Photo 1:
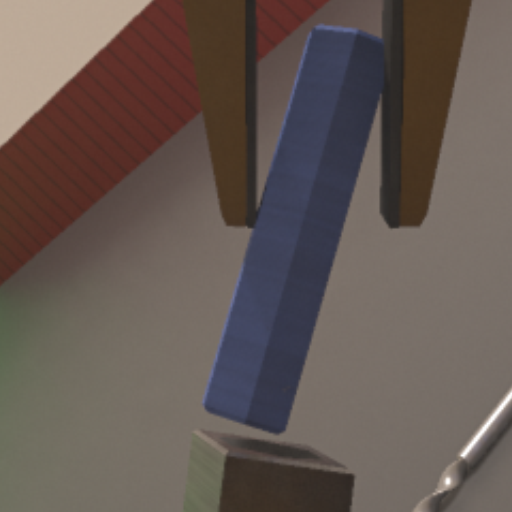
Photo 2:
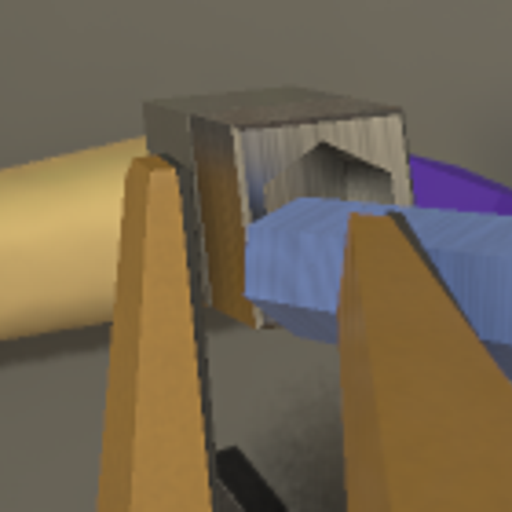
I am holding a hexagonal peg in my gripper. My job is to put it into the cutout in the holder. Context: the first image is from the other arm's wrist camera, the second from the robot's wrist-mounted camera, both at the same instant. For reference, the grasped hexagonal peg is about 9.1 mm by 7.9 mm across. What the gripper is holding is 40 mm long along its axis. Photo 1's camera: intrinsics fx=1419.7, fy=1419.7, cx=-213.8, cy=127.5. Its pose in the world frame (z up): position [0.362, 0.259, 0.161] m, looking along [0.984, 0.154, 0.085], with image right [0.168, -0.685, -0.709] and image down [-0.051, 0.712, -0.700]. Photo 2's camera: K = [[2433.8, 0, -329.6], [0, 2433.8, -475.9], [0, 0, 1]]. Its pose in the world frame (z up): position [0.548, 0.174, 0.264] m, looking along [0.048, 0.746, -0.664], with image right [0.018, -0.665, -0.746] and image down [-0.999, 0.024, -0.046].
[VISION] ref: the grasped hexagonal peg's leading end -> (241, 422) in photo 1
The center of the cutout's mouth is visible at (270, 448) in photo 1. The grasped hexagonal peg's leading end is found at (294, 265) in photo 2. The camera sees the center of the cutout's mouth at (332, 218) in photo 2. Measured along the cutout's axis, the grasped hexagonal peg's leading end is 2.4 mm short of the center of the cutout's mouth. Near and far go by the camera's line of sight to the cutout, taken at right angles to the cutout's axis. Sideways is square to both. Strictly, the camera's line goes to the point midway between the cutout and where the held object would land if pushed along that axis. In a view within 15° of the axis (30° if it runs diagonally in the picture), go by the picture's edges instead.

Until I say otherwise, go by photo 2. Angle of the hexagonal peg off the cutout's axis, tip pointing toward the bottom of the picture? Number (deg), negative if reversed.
7
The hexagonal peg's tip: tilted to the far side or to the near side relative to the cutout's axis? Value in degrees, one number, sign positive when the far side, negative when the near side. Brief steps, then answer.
If it were straight, the hexagonal peg would be seen about 20° from end-on
It's seen about 28° from end-on
Its rear end leans 28 - 20 = 8° to the far side, so its tip points to the near side
Answer: -8
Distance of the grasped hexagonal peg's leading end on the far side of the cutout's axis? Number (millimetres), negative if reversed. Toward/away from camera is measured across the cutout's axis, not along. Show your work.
Photo 2: tip at (294, 265), cutout at (332, 218)
Photo 1: tip at (241, 422), cutout at (270, 448)
Let g be the gap along the axis, d the offset away from photo 2's camera, and s the offset downward in photo 2
s ≈ 3.9 mm
In photo 2 it looks -1.5 mm out along the axis: 0.35 g + 0.94 d - 0.03 s = -1.5
In photo 1 it looks 1.9 mm out along the axis: 0.99 g - 0.02 d - 0.12 s = 1.9
Solving: g = 2.3 mm, d = -2.3 mm
Answer: -2.3
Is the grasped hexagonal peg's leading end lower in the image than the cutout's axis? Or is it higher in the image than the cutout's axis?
lower
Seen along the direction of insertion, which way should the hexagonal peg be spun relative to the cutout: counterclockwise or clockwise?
It should be spun counterclockwise.
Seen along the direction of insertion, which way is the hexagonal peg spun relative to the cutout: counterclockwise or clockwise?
It's spun clockwise.
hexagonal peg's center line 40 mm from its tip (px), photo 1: (350, 41)
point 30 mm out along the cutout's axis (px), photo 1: (306, 152)
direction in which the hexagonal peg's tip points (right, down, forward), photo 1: [-0.30, 0.95, -0.08]
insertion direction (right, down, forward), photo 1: [-0.14, 0.99, -0.04]
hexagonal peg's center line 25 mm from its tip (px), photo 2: (503, 296)
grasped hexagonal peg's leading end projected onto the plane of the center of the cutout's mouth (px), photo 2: (283, 260)
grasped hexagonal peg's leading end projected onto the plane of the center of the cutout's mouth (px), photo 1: (238, 446)
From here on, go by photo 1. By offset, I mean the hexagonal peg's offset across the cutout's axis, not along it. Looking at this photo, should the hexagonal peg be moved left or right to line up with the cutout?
It should be moved right.
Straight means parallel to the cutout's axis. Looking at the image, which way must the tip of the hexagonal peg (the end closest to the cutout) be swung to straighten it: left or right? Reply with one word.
right
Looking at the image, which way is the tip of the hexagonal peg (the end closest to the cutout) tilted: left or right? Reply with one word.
left
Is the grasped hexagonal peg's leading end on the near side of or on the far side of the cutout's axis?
near side
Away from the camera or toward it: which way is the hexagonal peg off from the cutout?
toward
